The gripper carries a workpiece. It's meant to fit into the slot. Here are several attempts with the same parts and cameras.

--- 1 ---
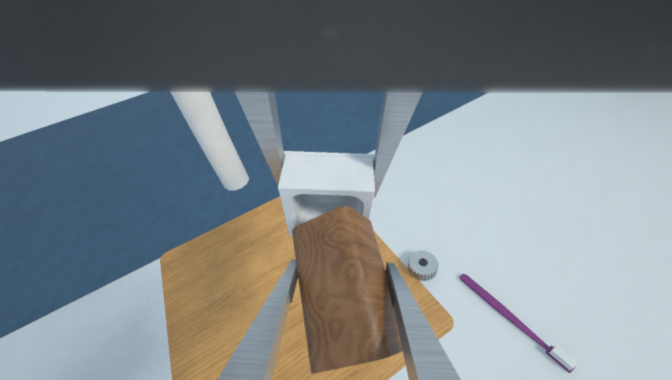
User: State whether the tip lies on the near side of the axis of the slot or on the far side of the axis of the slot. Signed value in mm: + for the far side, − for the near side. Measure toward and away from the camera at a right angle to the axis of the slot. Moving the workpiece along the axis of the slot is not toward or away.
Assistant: -2.9
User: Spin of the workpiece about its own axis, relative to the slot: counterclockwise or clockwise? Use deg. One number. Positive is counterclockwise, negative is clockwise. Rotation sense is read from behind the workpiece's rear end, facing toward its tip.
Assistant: 31
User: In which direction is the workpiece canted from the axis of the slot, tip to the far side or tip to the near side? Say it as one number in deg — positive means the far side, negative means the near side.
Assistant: -9
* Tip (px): (332, 226)
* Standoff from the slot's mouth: 9.3 mm

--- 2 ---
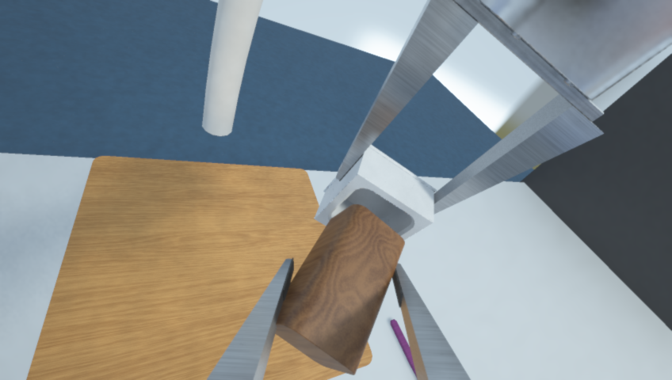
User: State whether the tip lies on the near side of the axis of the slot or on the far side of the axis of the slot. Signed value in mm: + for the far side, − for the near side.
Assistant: 2.7
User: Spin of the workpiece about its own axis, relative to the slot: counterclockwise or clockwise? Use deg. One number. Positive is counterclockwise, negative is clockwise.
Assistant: -3
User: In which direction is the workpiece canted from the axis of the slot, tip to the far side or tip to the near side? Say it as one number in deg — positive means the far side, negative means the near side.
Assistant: -6
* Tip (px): (365, 231)
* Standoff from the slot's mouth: 8.2 mm

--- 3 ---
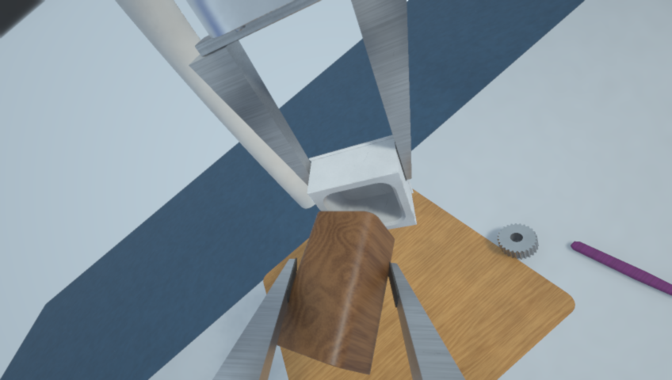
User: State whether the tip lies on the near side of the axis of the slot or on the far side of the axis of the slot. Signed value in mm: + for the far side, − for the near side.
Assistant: 2.3
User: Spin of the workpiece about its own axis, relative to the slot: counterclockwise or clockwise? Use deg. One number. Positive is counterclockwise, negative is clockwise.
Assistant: 5
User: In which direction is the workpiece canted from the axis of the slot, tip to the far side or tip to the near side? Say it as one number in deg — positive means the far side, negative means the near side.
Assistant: -9
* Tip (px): (356, 226)
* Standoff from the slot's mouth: 12.5 mm

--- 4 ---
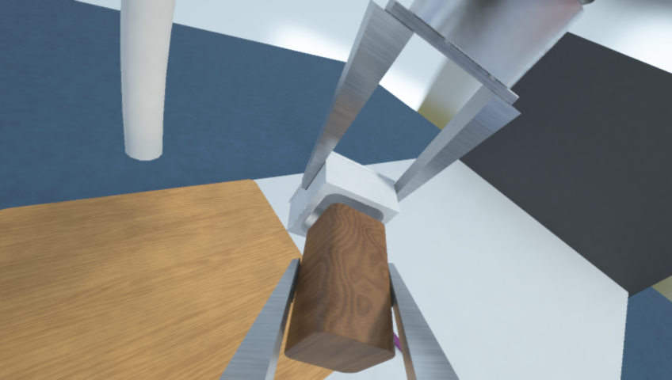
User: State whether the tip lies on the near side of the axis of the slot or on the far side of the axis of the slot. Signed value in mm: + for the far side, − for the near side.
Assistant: -1.6
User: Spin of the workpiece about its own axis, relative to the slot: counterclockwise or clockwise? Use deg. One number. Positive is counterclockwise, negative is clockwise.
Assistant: 0
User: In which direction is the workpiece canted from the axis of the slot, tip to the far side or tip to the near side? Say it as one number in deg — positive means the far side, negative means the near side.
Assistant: 3
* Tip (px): (345, 230)
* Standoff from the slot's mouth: 9.0 mm

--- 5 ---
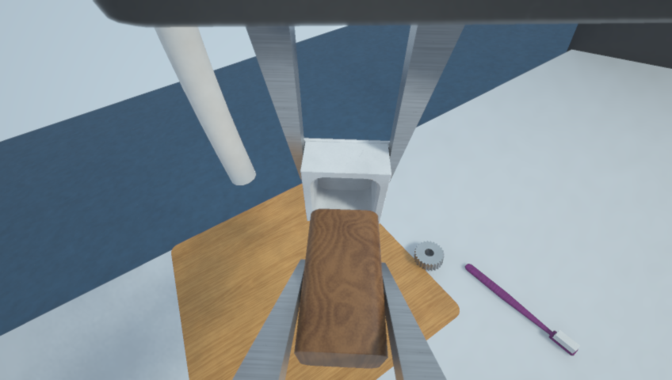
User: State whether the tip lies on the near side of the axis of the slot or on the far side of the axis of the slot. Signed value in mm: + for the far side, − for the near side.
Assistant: 0.0
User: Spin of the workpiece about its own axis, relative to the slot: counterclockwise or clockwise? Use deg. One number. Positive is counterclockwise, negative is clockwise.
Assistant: 0
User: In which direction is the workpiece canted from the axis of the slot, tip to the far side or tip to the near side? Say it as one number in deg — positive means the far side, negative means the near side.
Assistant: 0
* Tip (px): (343, 227)
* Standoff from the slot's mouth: 24.3 mm

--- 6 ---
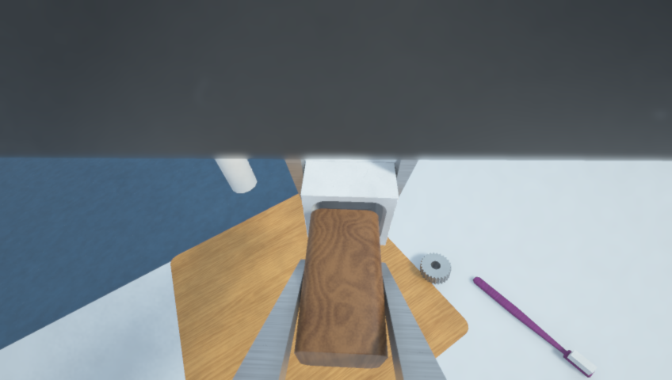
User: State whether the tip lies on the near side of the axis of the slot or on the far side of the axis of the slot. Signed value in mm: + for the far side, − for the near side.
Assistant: 0.2
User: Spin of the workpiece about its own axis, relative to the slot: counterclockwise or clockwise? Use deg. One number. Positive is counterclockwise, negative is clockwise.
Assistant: -1
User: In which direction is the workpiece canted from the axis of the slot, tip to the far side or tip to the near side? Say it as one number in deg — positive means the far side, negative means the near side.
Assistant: 0
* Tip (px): (343, 227)
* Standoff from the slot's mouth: 3.8 mm

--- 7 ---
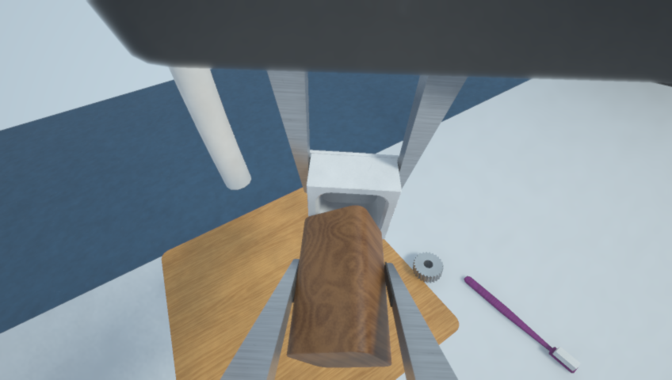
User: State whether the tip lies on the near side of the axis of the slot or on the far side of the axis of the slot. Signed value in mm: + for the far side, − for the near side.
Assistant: -0.2
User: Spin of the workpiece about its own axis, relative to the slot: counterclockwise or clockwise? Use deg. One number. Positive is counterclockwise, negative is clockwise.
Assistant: 28
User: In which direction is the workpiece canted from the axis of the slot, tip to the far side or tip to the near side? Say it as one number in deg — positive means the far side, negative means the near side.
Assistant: -1
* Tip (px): (344, 227)
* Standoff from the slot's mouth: 10.5 mm

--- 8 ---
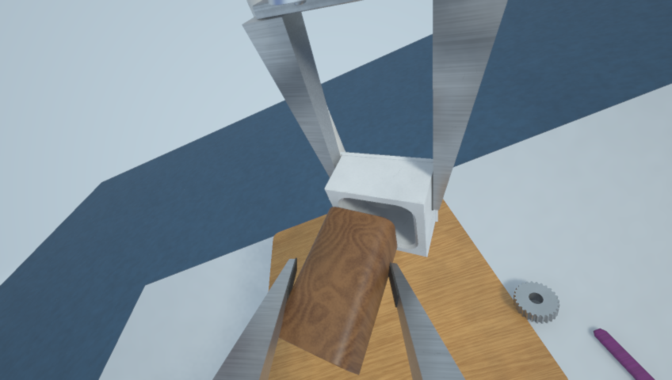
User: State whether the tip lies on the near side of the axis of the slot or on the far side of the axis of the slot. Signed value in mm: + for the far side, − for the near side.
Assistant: 8.3
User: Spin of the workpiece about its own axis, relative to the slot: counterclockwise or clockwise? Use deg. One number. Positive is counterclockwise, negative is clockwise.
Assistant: -3
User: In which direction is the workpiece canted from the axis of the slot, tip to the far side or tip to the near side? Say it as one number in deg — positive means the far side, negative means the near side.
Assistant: -3
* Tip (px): (364, 228)
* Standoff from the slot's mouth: 2.1 mm
